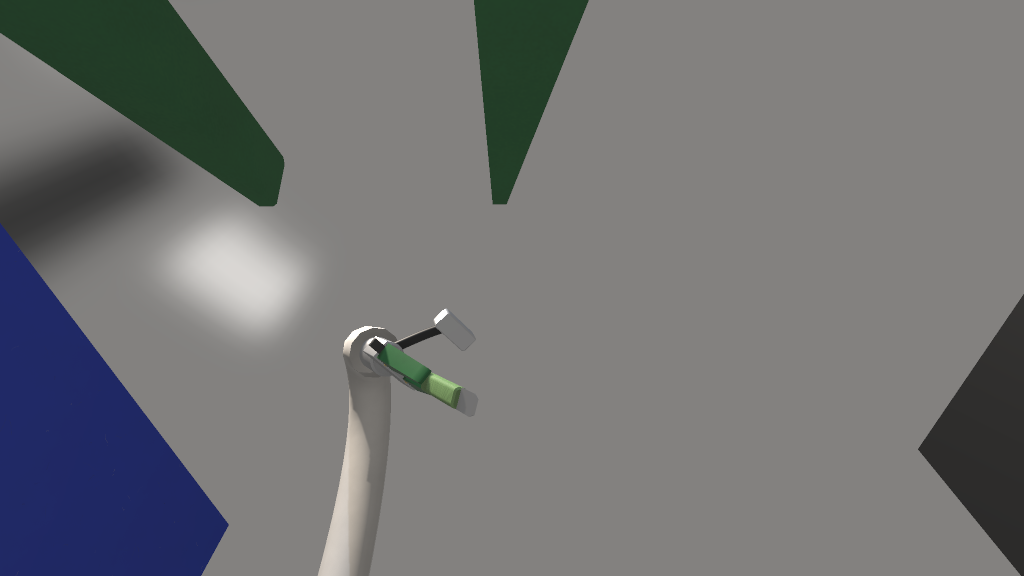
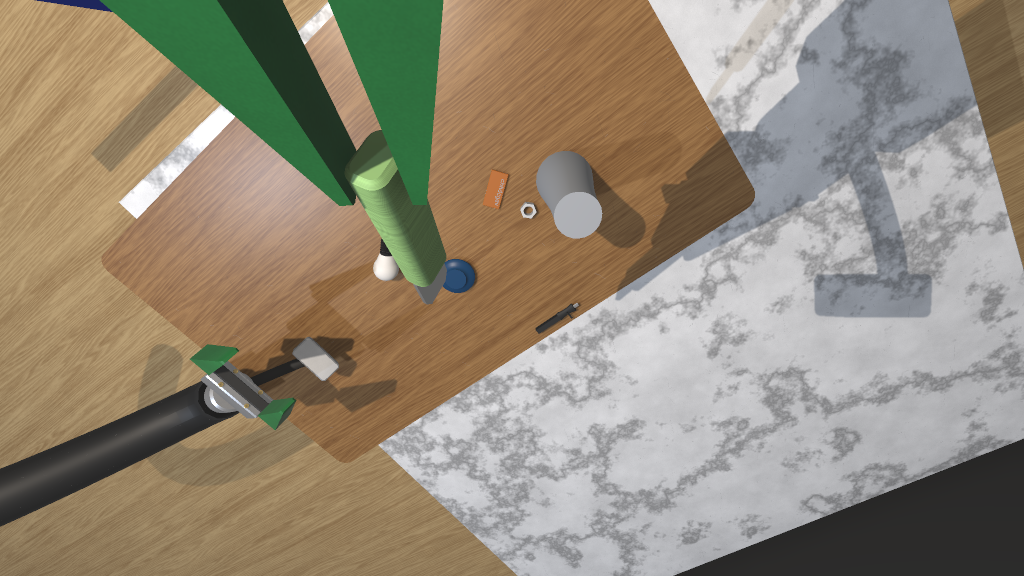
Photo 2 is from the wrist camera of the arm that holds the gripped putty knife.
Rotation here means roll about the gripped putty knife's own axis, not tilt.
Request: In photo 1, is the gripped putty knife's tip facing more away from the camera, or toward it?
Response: Toward

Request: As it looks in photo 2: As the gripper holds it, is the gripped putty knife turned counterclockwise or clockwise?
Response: Clockwise

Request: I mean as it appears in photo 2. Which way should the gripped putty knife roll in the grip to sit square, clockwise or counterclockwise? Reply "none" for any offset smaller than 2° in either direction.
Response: Counterclockwise
